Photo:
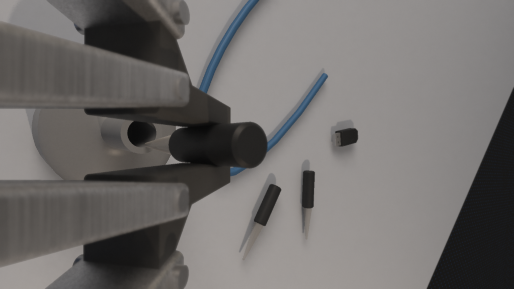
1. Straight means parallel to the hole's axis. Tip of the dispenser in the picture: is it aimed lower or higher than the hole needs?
lower
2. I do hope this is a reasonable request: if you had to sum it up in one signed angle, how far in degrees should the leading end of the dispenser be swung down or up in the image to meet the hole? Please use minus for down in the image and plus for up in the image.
+3.6°
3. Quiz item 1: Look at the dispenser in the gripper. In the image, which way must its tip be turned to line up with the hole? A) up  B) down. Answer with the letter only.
A
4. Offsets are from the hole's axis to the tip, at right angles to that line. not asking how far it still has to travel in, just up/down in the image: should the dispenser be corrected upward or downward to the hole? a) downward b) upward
b
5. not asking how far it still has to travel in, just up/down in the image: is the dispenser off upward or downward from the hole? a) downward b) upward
a
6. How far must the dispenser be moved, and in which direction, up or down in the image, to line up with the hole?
4.6 mm up
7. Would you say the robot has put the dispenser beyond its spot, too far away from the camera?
Yes
